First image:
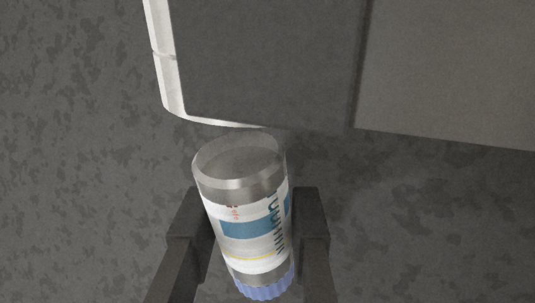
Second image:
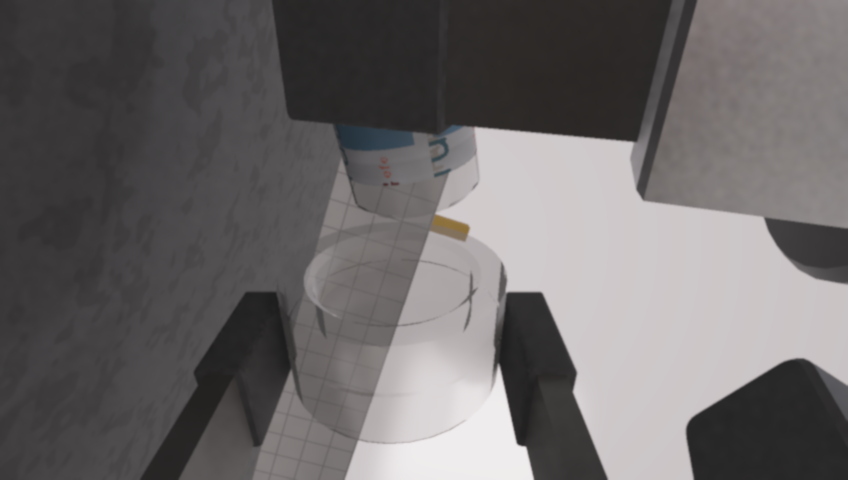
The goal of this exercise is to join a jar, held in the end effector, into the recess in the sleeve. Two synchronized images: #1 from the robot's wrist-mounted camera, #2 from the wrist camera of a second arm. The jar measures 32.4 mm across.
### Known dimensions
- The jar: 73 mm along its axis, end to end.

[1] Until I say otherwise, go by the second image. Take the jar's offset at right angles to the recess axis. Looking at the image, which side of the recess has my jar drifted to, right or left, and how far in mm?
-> Right, 7 mm
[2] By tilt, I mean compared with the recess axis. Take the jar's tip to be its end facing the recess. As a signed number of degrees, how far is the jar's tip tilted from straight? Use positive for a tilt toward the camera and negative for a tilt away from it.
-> -2°
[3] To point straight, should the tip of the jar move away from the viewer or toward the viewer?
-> toward
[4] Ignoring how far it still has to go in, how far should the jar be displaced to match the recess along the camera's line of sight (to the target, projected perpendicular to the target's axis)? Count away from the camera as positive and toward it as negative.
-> -6 mm
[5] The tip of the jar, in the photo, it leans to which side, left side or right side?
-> right
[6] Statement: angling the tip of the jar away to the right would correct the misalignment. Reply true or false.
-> false
